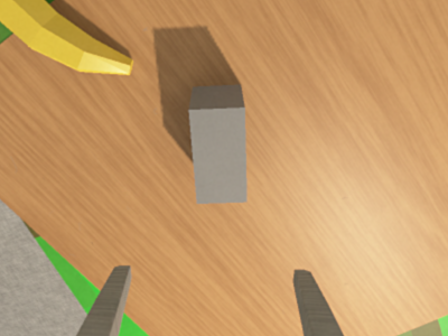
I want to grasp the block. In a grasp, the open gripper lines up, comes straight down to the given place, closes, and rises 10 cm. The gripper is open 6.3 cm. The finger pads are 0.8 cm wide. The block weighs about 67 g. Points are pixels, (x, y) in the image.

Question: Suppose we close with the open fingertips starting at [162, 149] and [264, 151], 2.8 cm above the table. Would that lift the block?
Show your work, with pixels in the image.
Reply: Way in: clear.
The fingers overlap it by 0.8 cm from their tips.
Width at the pads: 3.1 cm
Once gripped, the pads press on it head-on.
Weight: about 67 g
Center of mass: [219, 143], 0.1 cm horizontally from the middle of where it's gripped
The pads can hold that.
Answer: Yes.
